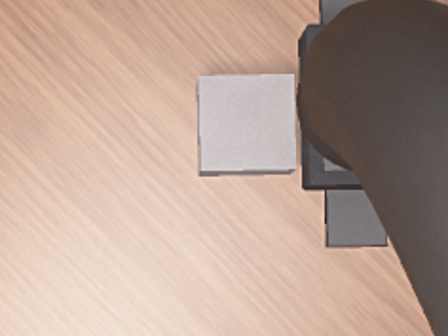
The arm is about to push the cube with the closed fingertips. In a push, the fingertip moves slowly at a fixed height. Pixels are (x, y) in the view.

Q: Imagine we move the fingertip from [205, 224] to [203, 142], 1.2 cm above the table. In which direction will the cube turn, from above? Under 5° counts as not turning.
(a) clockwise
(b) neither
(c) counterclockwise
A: a
